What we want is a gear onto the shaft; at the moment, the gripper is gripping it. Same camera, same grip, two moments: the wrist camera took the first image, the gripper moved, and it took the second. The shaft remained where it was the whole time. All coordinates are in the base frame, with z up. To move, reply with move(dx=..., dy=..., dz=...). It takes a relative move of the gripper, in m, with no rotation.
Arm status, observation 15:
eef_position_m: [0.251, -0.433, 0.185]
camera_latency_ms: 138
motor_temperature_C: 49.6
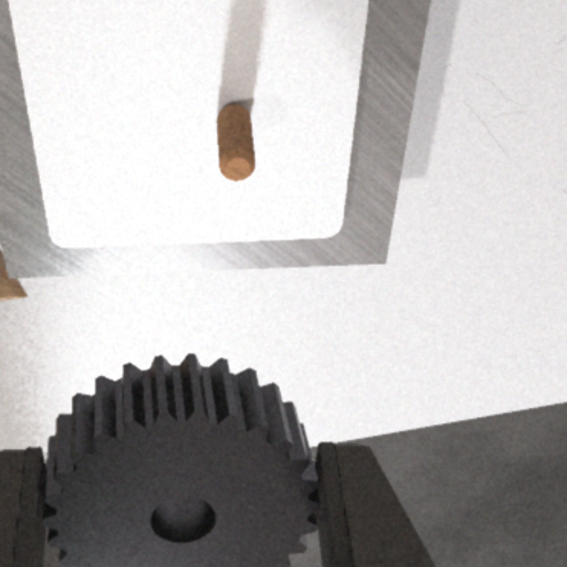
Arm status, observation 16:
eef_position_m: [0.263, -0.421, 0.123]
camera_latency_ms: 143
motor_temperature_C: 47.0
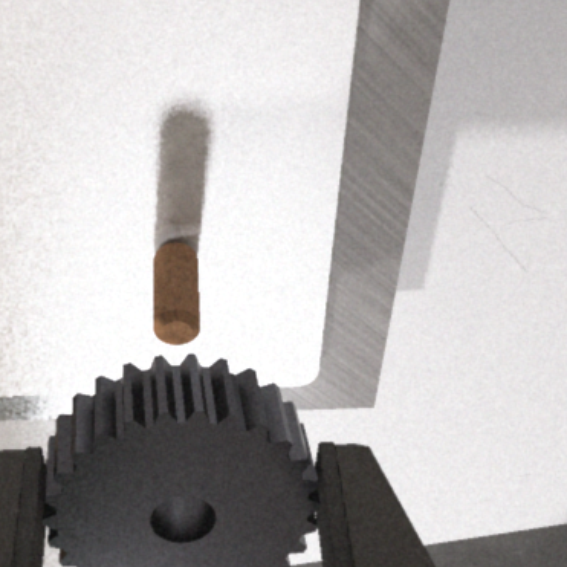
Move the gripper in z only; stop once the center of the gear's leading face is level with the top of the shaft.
move(dx=0.000, dy=0.000, dz=-0.030)

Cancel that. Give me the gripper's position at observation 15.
[0.251, -0.433, 0.185]

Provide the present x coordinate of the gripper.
0.263
